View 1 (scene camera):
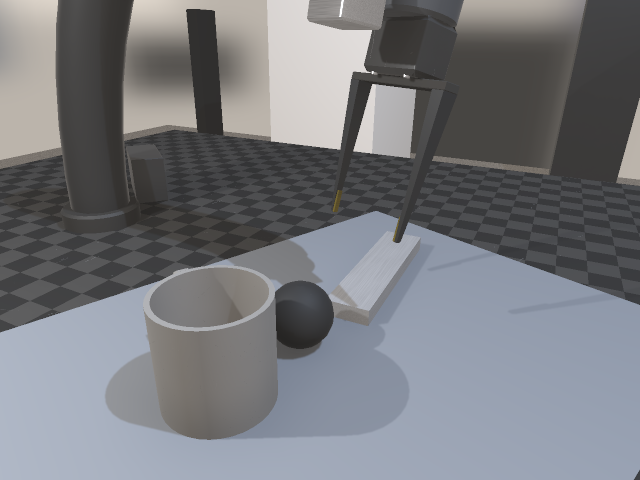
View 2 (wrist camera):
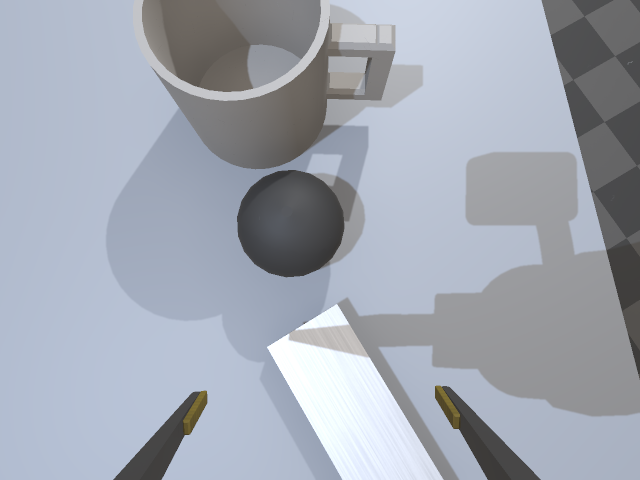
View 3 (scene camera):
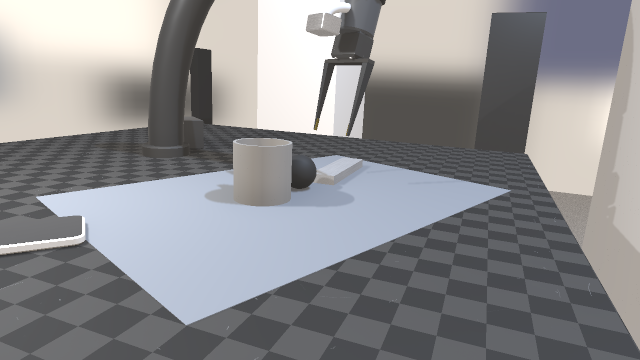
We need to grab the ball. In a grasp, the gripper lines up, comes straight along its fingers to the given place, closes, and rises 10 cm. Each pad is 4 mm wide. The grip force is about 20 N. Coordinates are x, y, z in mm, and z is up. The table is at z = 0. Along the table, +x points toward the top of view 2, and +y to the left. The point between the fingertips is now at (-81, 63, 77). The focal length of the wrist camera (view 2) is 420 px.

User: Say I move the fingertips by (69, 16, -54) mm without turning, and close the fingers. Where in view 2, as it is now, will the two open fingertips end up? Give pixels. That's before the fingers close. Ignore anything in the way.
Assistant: (209, 222) and (363, 219)

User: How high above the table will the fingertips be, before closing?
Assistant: 23 mm

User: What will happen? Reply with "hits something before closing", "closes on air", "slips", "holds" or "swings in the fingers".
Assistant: holds

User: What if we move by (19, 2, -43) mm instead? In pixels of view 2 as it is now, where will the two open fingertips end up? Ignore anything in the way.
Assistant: (230, 330) and (399, 327)

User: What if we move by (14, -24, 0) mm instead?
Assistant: (281, 350) and (504, 346)

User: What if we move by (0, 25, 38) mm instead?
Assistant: (53, 429) and (369, 422)
